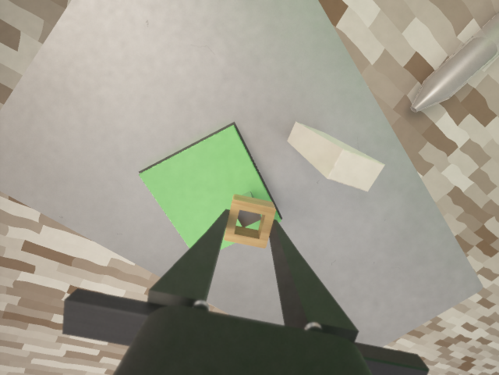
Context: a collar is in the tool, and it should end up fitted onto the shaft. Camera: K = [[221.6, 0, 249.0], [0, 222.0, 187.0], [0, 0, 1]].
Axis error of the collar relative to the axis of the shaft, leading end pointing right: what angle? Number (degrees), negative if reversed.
2
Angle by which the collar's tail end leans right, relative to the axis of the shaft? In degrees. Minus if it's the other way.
-2
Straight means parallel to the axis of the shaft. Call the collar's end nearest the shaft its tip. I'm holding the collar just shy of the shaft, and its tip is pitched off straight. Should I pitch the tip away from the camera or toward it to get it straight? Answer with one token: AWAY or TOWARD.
TOWARD
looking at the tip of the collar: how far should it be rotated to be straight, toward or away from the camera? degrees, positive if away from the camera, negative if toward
-6°
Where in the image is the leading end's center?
x=249, y=216
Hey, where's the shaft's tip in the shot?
x=247, y=215
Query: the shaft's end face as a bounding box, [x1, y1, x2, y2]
[233, 201, 261, 228]
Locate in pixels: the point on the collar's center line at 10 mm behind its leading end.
x=249, y=221
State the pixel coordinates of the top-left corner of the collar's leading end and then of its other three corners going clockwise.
x=233, y=193, x=273, y=202, x=264, y=238, x=225, y=231
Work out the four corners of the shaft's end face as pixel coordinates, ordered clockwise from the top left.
x=233, y=211, x=252, y=201, x=261, y=219, x=242, y=228
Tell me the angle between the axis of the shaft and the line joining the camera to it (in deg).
26
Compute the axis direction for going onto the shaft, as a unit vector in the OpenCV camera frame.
[-0.06, -0.32, 0.95]
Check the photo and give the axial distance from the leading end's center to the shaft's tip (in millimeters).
2.5
